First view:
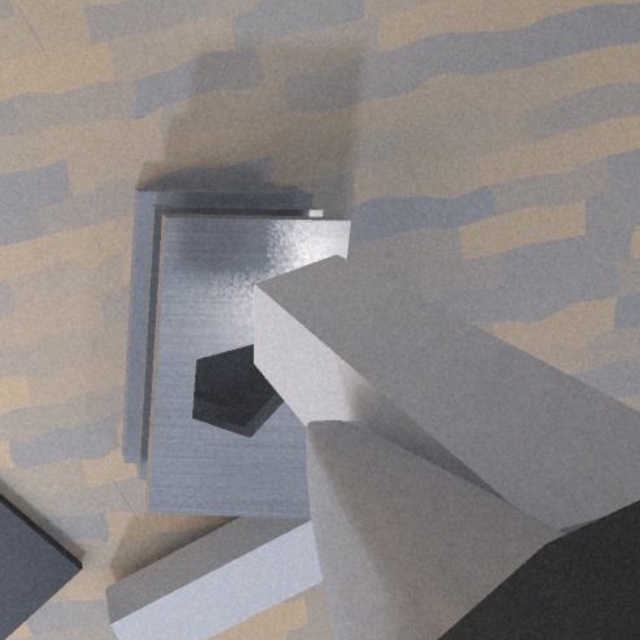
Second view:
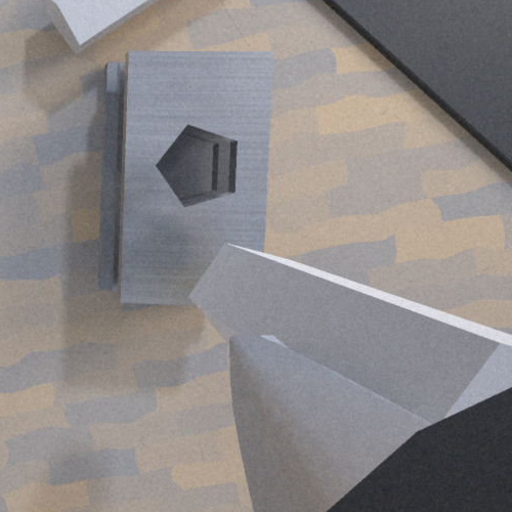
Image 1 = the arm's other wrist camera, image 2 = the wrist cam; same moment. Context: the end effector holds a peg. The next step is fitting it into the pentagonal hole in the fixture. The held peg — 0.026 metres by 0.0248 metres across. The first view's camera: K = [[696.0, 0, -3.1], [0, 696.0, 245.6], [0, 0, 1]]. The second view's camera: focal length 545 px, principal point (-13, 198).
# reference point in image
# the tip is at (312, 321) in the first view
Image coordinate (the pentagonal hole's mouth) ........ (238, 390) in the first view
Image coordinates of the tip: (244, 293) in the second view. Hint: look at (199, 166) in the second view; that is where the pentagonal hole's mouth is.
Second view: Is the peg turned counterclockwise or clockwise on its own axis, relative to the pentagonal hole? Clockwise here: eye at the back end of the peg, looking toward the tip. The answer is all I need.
Counterclockwise
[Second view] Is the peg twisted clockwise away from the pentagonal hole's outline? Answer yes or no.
No
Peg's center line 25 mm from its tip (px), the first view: (373, 370)
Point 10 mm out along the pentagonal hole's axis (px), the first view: (250, 407)
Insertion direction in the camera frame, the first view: [0.05, -0.21, 0.98]
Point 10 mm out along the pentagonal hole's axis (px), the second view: (210, 166)
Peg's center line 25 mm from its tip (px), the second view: (294, 321)
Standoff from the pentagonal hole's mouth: 0.0401 m
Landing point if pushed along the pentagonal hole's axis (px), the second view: (195, 265)
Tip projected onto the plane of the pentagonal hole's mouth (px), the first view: (249, 270)
